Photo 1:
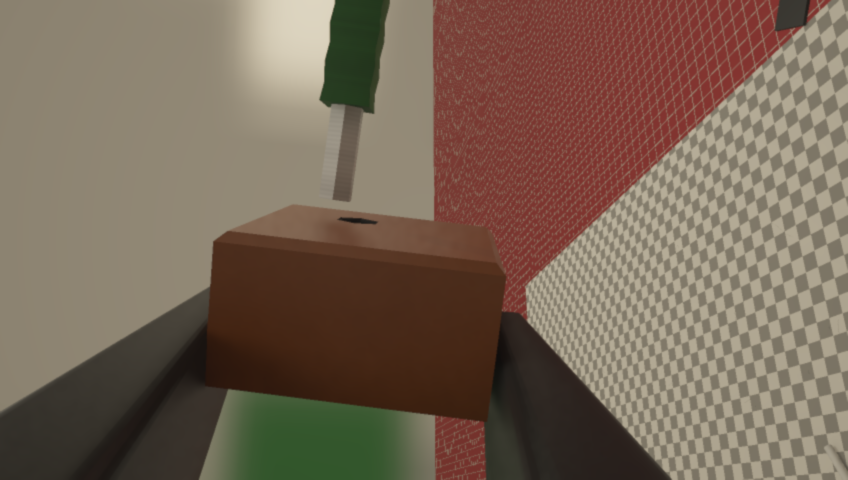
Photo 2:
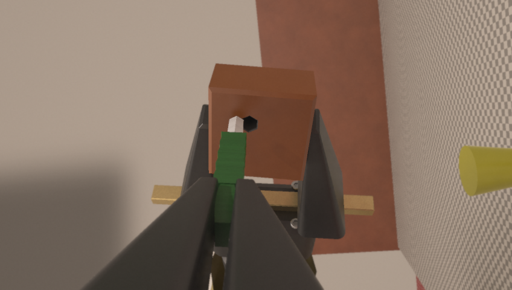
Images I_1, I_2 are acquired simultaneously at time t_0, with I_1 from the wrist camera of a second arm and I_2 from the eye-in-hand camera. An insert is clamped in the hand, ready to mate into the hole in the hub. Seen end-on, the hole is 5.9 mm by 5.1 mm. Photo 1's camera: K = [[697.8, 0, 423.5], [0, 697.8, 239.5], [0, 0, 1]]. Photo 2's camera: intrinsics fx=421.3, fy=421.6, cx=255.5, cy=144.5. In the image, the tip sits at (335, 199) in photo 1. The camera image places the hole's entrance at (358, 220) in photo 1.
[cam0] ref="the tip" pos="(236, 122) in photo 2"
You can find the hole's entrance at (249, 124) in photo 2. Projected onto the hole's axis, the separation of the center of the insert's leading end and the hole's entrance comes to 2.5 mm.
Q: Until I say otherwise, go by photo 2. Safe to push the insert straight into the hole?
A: Not yet. Swing the insert's tail end 6° to the far side, pivoting on its tip. Shift the insert 4.1 mm right and 1.4 mm to the far side. Then slide it straight in.
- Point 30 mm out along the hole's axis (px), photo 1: (378, 11)
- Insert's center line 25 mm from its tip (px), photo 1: (358, 31)
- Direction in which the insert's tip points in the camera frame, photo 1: [-0.14, 0.99, 0.06]
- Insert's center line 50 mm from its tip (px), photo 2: (223, 226)
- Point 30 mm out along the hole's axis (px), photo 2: (241, 183)
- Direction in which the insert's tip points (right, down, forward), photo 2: [0.02, -0.50, 0.87]
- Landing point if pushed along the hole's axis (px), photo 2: (237, 118)
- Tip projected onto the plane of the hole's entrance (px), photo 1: (333, 216)
